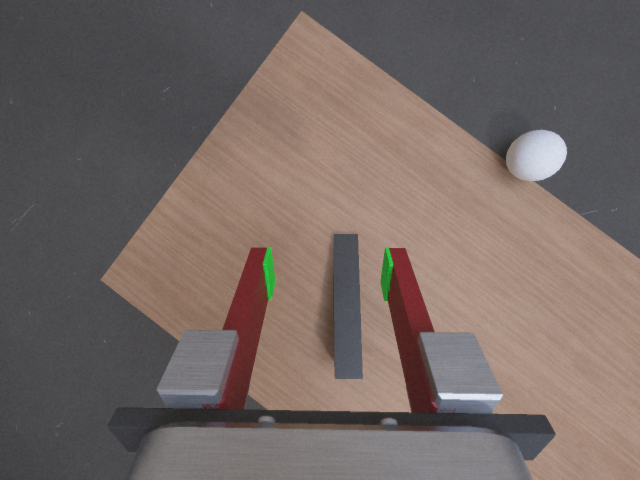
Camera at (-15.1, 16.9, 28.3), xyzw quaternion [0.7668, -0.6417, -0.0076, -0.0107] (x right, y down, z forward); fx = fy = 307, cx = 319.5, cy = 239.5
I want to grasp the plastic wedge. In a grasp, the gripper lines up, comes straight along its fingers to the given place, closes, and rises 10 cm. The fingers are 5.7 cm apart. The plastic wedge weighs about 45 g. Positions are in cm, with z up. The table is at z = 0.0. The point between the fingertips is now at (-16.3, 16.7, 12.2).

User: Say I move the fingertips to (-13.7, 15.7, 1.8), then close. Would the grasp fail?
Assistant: Yes.

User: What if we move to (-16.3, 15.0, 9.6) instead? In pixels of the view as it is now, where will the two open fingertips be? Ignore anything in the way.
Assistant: (309, 266) and (403, 267)

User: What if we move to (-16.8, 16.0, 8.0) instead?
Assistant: (294, 270) and (380, 271)

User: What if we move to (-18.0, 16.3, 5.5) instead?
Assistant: (290, 282) and (367, 282)

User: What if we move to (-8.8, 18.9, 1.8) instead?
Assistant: (284, 166) and (350, 166)
